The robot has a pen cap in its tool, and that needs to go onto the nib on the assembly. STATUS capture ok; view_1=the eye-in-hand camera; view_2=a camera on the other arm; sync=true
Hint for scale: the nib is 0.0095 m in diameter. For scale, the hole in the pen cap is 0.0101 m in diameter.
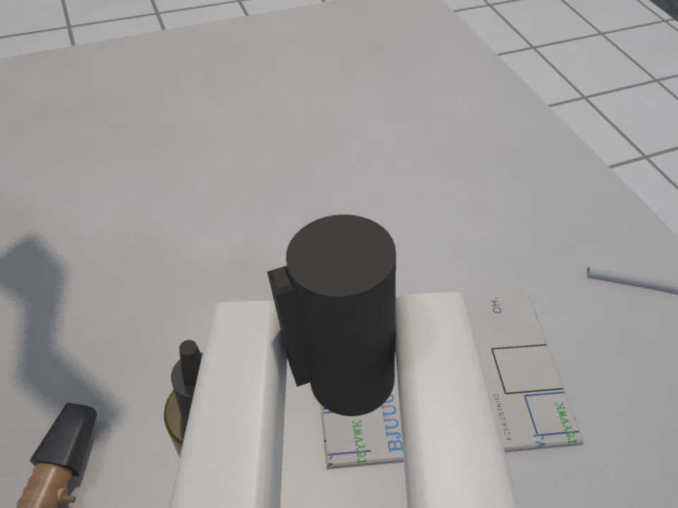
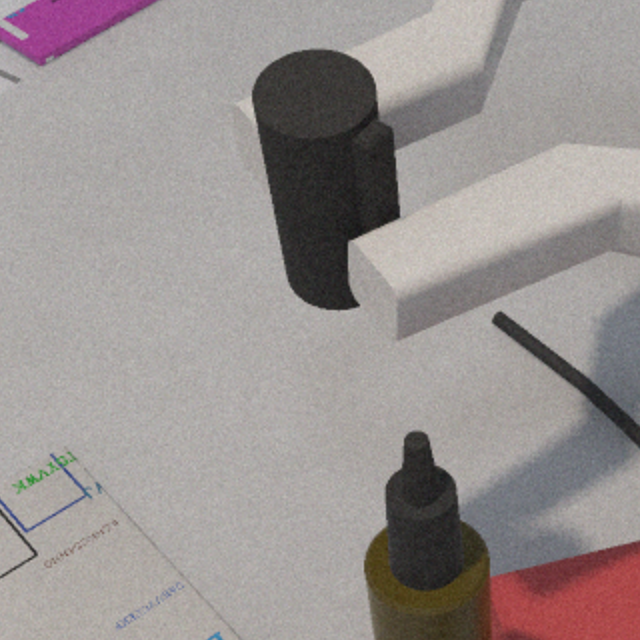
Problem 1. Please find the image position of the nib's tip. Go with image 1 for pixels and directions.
(188, 347)

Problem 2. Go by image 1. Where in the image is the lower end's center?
(352, 378)

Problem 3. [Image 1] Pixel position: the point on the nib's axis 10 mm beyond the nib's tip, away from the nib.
(178, 313)

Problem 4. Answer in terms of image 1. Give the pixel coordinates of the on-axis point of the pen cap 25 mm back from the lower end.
(342, 273)

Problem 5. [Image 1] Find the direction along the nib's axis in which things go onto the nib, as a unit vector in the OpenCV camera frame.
[-0.05, 0.62, 0.78]

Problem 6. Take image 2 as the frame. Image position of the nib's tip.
(416, 440)

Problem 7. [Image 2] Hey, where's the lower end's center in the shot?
(340, 269)

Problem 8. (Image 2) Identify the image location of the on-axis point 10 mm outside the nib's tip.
(411, 379)

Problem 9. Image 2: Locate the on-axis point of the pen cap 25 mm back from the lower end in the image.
(318, 118)

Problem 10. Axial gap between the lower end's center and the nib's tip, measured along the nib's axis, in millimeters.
2.7 mm

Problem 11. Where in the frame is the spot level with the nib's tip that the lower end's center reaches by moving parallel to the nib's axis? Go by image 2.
(342, 286)

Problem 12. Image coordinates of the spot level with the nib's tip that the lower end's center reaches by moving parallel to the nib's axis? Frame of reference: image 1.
(351, 386)

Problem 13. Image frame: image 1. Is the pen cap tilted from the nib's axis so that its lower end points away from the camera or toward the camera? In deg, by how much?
toward, 5°

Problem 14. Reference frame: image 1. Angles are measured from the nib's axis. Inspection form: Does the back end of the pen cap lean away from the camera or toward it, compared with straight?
The back end leans 5° away from the camera.

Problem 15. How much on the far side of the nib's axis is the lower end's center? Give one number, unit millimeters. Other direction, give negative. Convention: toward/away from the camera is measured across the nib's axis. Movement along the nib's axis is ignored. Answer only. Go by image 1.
-10.0

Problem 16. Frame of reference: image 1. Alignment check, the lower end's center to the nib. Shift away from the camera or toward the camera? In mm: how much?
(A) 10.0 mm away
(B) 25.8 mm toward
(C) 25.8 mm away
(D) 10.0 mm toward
A
